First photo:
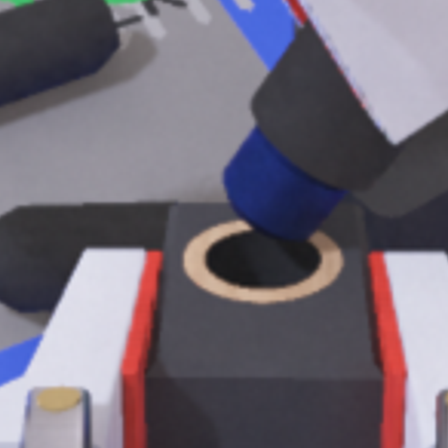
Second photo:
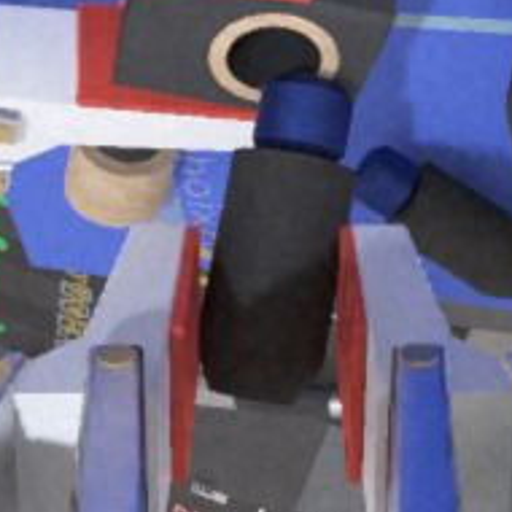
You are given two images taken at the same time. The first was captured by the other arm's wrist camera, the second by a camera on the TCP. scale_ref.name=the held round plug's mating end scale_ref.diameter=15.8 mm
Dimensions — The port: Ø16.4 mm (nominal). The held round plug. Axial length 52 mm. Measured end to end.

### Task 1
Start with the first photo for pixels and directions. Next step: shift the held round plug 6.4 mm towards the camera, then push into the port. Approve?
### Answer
Not yet. Swing the held round plug's back end 31° left and 3° away from the camera, pivoting on its tip. Then make that move, and slide it straight in.
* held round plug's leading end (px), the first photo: (260, 212)
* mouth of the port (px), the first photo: (263, 258)
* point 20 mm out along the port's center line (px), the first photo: (264, 127)
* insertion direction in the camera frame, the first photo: [-0.02, 0.92, 0.38]
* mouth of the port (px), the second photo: (273, 60)
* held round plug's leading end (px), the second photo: (310, 81)
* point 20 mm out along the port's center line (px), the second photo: (272, 152)
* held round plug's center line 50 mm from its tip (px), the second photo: (253, 385)
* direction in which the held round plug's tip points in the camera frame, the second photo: [0.18, -0.95, 0.24]
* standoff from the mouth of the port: 3.6 mm
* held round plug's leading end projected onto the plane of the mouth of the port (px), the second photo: (310, 65)
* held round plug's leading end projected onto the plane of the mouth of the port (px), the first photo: (260, 235)
